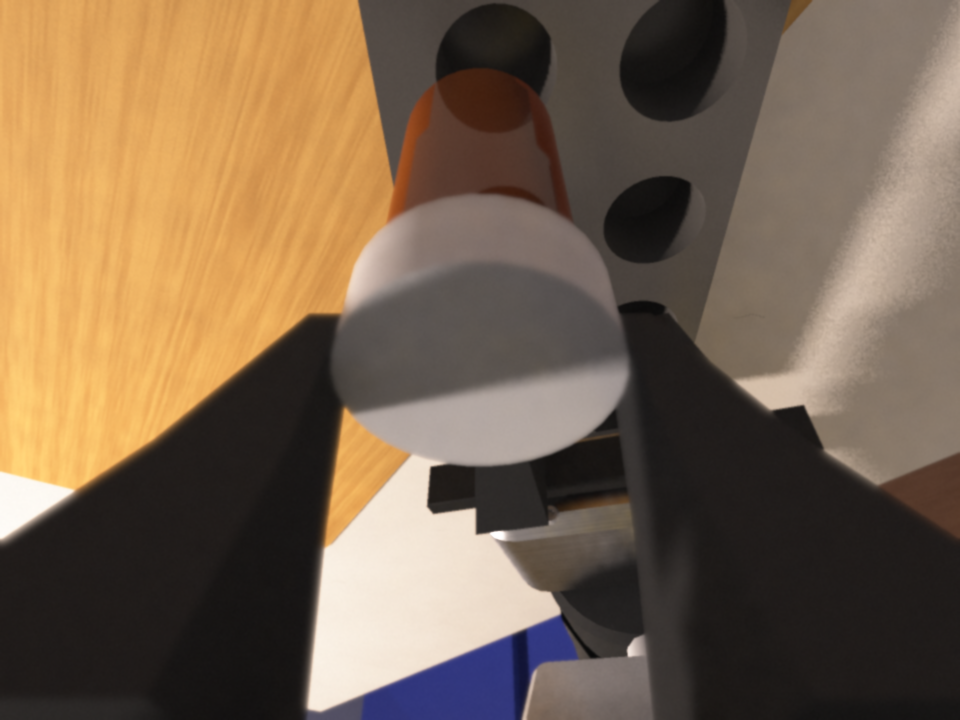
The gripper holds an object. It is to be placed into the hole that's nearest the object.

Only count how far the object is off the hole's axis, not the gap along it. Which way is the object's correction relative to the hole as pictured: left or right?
Right
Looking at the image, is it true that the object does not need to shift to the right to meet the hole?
No
